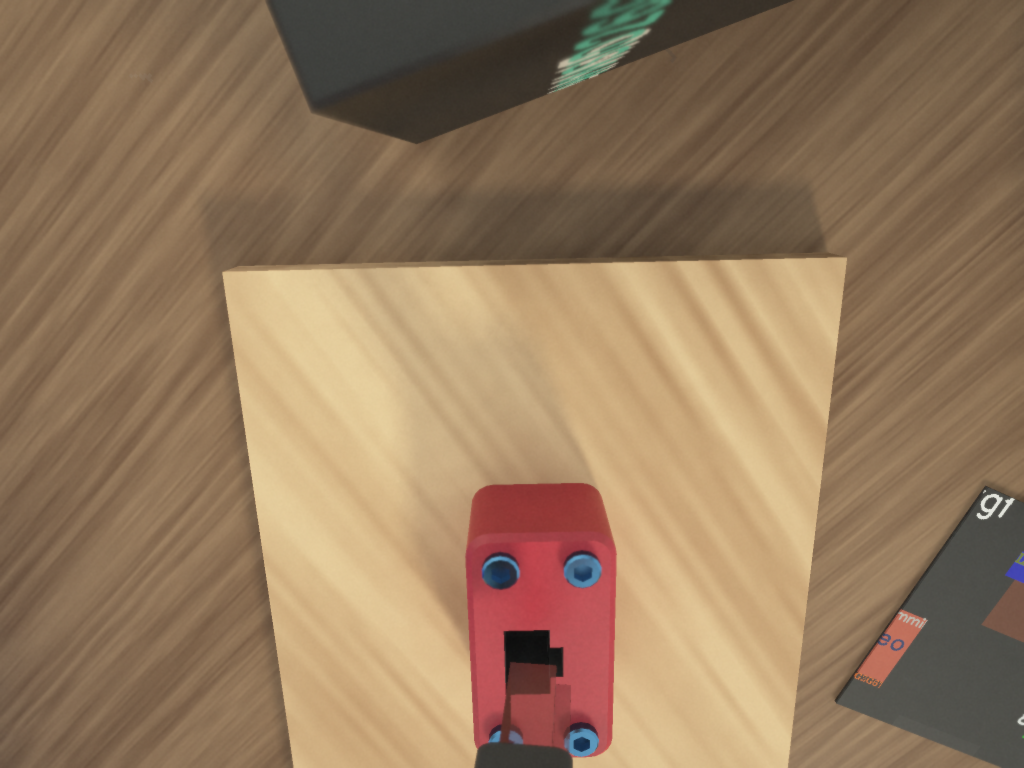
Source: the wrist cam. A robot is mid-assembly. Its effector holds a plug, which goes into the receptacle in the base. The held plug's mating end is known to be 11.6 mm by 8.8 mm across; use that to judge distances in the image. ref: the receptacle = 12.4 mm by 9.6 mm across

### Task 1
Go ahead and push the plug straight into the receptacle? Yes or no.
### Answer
No. Tilt the plug's back end 6° right and 2° towards the camera, pivoting on its tip. Move the plug 0.7 mm left and 2.6 mm away from the camera. Then guide it straight in.
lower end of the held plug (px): [533, 694]
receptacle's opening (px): [527, 662]
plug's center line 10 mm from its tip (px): [527, 750]
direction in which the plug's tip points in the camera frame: [0.10, -0.33, 0.94]
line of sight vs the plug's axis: 43°
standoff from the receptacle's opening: 10.2 mm
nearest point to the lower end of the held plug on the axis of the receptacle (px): [528, 709]
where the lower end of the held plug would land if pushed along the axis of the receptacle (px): [531, 649]
